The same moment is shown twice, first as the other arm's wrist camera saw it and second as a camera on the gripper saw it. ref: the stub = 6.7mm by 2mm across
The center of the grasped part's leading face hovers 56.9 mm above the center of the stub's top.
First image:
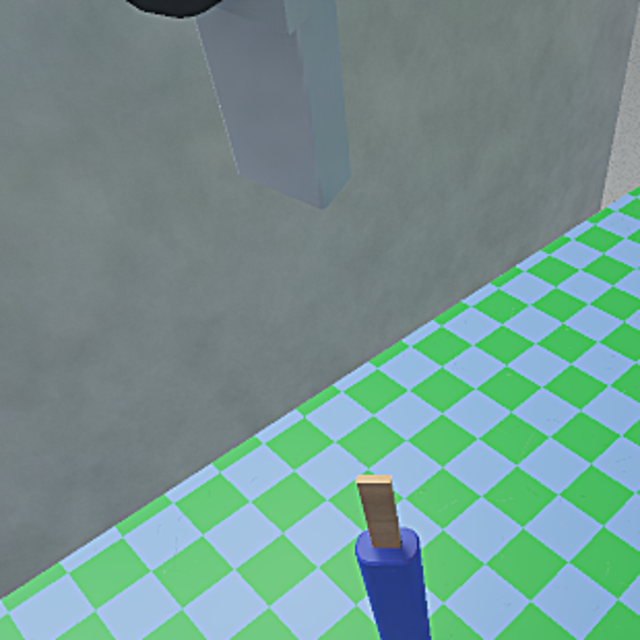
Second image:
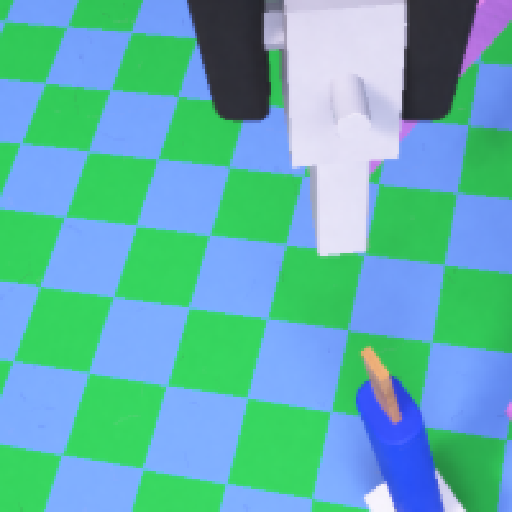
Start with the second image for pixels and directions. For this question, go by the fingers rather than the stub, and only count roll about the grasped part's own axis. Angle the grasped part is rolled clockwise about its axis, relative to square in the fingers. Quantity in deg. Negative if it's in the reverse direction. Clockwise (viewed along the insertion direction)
-7

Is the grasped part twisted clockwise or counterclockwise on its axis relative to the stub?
clockwise

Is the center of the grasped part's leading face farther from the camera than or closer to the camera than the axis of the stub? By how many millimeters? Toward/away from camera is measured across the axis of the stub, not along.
closer, 1.7 mm

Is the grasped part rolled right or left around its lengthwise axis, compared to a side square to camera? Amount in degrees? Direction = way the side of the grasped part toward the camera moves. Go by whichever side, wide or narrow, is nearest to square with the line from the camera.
right, 7°

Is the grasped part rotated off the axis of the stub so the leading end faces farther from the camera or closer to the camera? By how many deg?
closer, 9°

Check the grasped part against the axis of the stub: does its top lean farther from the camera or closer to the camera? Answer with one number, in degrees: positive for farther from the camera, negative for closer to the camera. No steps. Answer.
9
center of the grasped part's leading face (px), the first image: (295, 177)
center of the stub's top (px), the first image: (373, 478)
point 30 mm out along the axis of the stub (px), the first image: (349, 357)
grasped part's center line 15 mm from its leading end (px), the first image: (268, 32)
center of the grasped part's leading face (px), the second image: (337, 222)
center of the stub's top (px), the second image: (374, 363)
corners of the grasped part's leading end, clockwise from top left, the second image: (309, 193), (356, 189), (367, 252), (318, 257)
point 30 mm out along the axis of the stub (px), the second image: (353, 294)
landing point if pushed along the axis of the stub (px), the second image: (381, 370)
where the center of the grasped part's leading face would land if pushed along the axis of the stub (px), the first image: (364, 479)
